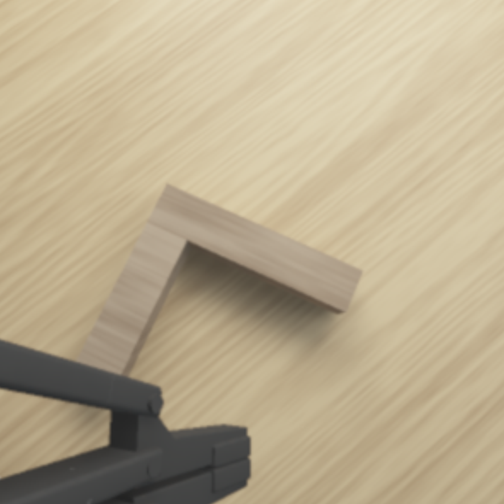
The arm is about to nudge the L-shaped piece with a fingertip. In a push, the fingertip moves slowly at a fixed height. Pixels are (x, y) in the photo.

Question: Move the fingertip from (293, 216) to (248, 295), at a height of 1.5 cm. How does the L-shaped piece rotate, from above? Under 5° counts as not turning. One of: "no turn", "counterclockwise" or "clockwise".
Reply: clockwise
